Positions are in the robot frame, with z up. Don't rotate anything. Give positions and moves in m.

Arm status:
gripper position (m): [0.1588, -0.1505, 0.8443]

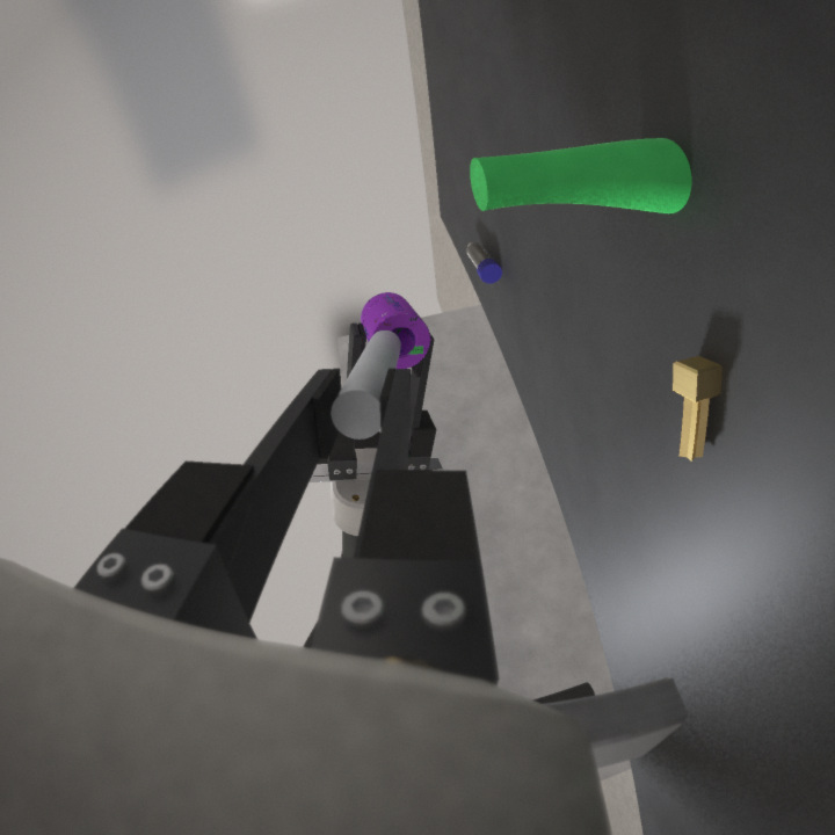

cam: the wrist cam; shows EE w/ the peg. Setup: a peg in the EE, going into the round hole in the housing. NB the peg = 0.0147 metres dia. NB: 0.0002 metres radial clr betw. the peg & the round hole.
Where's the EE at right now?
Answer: [0.1588, -0.1505, 0.8443]
